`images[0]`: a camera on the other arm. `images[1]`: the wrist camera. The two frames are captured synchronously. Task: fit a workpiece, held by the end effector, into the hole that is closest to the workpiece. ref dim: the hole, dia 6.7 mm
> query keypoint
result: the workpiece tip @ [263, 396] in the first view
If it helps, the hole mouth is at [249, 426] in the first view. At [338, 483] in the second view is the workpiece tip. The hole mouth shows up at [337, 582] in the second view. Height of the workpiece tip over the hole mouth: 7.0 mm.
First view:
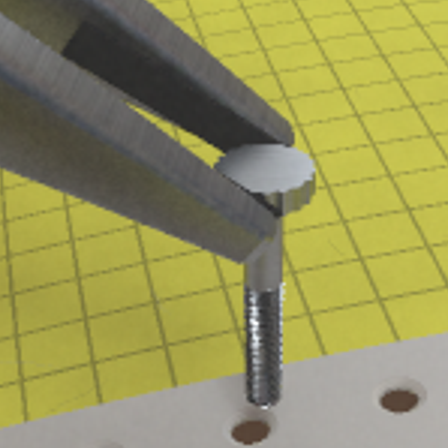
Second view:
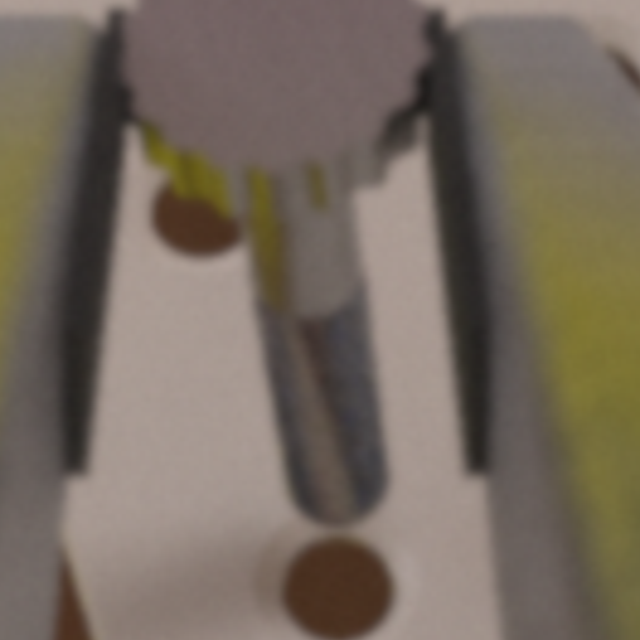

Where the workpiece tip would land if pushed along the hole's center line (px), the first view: [267, 427]

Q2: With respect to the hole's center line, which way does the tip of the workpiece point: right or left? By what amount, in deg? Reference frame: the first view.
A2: Left, 6 degrees

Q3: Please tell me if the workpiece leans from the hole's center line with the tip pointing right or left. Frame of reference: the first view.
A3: Left
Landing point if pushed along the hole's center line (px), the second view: [340, 531]
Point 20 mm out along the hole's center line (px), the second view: [329, 440]
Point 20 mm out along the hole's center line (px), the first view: [236, 334]
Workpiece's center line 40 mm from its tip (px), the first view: [264, 184]

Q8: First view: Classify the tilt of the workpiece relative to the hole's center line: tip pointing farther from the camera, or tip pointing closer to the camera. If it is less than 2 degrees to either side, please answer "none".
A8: none

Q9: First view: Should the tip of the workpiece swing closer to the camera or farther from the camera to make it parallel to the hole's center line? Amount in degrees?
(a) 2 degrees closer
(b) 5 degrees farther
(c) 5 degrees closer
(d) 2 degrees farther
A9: d
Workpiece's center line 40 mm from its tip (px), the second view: [278, 75]

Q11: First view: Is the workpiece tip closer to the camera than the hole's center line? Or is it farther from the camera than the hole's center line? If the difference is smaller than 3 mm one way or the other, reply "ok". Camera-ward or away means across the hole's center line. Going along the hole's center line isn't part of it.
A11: ok

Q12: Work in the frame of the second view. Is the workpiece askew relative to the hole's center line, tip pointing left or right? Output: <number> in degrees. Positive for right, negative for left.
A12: 3
